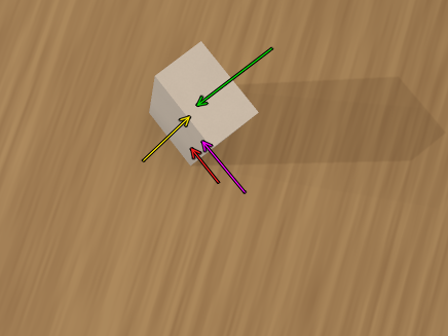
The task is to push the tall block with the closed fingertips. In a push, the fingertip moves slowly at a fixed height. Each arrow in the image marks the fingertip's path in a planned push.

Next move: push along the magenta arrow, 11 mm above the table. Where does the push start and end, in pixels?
From [244, 192] to [202, 141]

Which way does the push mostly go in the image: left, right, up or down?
up

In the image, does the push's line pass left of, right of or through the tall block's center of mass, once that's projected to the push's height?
Through it

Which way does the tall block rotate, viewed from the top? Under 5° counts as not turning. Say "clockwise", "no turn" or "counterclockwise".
no turn
